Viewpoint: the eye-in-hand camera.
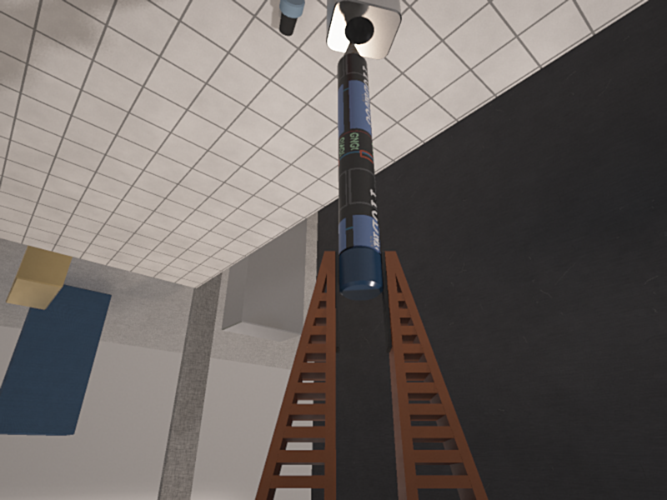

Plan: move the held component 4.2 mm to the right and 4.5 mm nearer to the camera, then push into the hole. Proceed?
Not yet. Tilt the held component's back end 3.9° further from the camera, pivoting on its leading end. Then make that move, and slide it straight in.
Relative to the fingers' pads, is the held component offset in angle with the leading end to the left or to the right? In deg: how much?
0.0°
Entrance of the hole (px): (359, 31)
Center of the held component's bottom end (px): (351, 41)
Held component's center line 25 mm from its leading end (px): (352, 72)
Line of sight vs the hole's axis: 34.3°
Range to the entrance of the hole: 22.6 cm
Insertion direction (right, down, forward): [0.00, -0.89, 0.45]
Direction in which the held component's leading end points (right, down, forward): [0.00, -0.86, 0.51]
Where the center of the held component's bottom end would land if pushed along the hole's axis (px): (351, 40)
